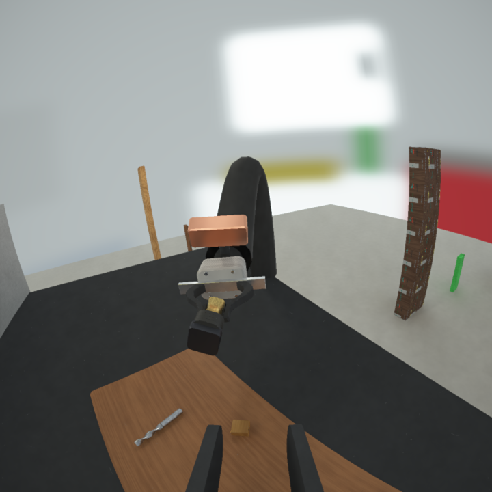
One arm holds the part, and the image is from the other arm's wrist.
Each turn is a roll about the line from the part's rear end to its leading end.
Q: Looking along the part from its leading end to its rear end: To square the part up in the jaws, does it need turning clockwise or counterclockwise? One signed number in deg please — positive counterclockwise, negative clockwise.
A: 19
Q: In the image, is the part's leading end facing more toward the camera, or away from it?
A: Toward
